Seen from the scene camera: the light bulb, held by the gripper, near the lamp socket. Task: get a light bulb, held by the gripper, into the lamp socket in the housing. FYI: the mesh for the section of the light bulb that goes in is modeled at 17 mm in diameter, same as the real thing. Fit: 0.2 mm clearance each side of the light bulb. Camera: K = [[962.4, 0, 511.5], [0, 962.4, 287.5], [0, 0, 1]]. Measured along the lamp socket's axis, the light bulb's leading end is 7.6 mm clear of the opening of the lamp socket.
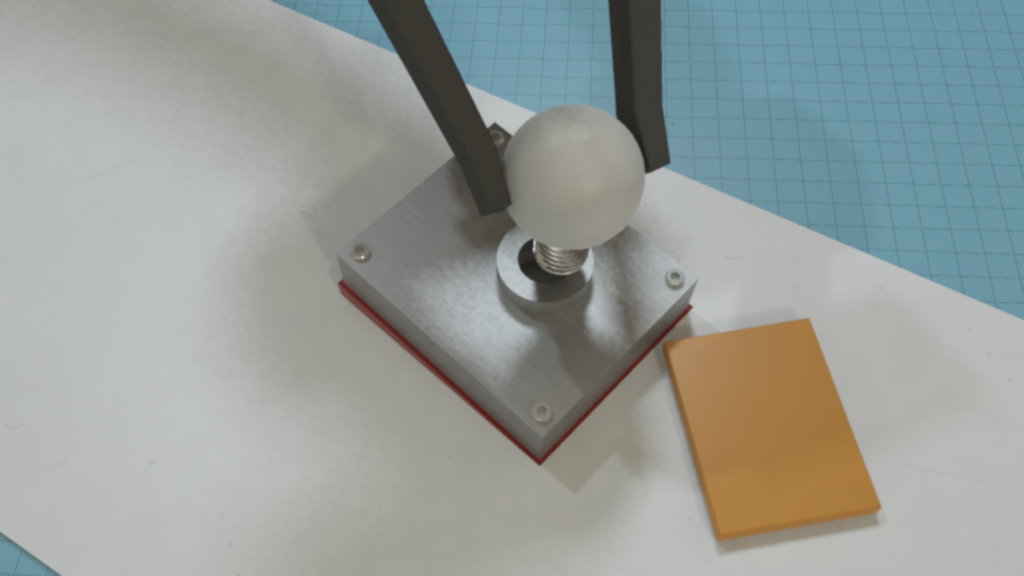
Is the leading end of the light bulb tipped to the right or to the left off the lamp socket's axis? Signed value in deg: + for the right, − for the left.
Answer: -1
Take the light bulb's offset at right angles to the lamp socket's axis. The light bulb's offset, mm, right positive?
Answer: 5 mm
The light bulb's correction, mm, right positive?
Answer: -5 mm
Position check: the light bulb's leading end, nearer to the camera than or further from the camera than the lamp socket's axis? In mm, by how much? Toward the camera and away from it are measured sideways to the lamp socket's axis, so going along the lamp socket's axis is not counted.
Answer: Nearer, 1 mm
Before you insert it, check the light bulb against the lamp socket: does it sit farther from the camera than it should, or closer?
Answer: Closer
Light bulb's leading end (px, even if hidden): (560, 252)
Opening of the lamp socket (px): (545, 259)
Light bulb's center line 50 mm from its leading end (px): (575, 153)
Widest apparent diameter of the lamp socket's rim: 56 px
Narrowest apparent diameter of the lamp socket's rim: 48 px
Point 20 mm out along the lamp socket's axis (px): (548, 225)
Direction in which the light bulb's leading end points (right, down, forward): [-0.03, 0.48, 0.88]
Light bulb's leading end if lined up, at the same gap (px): (546, 247)
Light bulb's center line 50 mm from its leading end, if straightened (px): (572, 154)
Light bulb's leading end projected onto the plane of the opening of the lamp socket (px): (559, 264)
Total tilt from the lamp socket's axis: 1°
